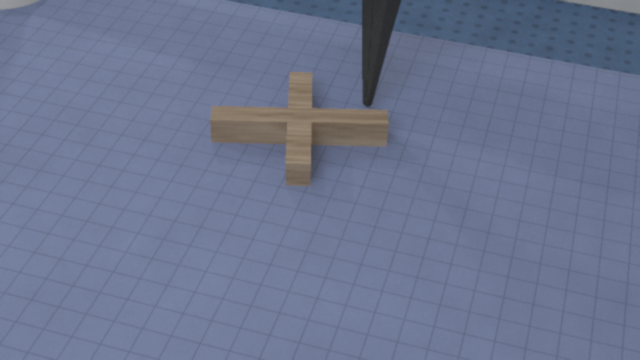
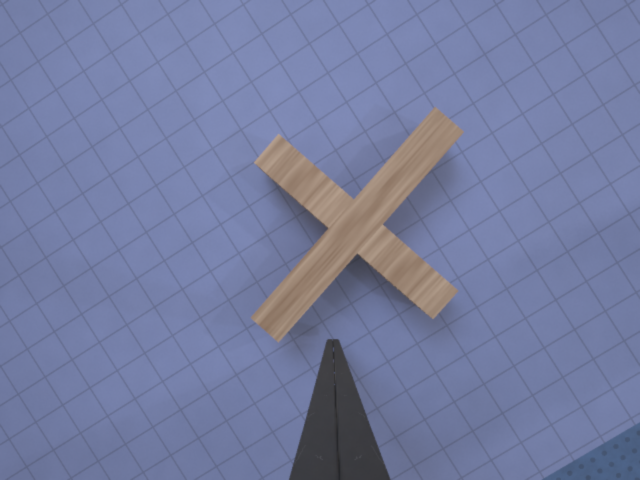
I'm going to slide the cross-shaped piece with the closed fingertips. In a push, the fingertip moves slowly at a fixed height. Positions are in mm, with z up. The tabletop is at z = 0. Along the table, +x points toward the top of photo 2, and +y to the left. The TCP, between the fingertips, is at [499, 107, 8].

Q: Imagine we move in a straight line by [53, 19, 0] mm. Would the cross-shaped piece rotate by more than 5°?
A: Yes

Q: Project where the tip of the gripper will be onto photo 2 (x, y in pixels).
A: [293, 231]
